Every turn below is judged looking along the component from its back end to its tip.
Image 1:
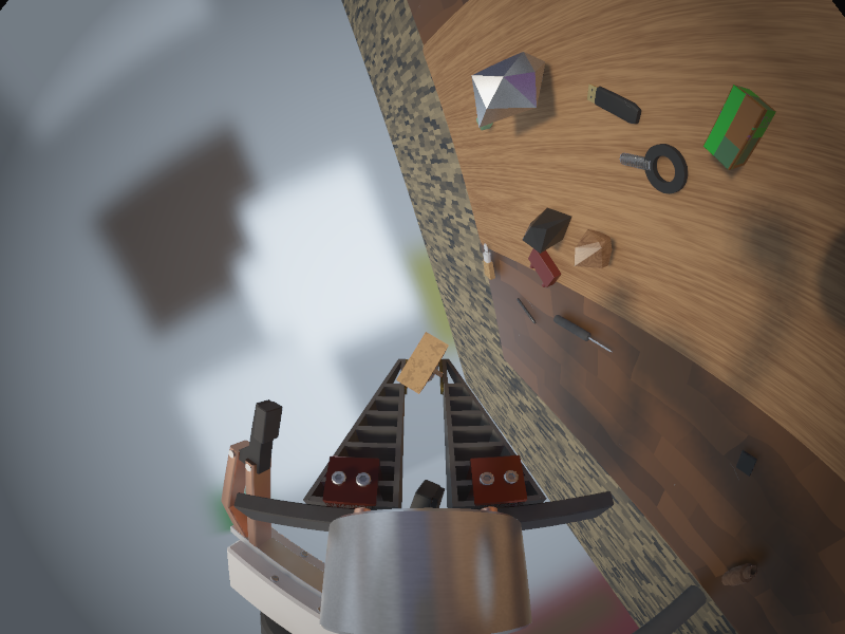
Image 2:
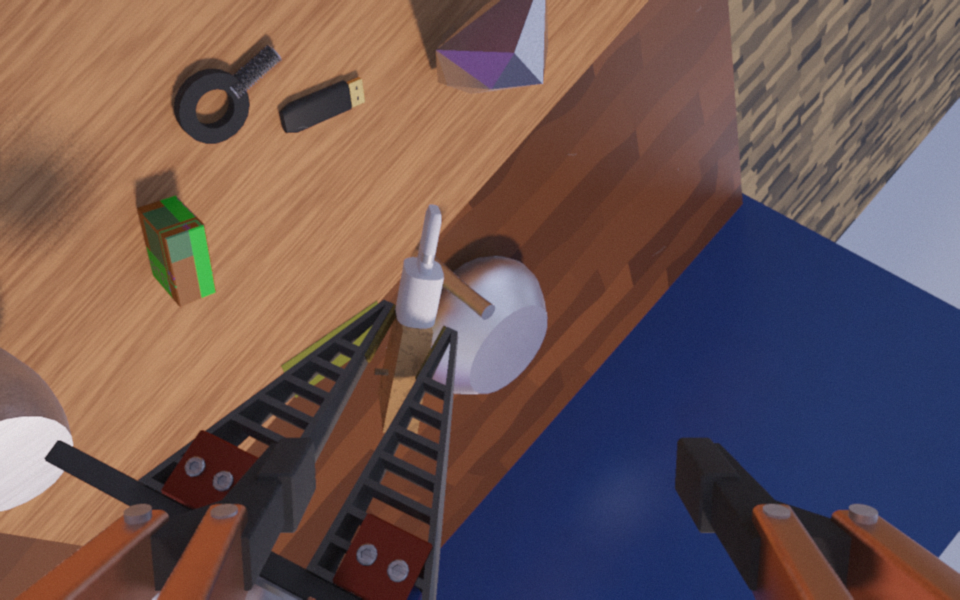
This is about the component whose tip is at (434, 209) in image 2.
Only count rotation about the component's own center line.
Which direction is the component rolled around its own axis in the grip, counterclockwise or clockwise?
Clockwise
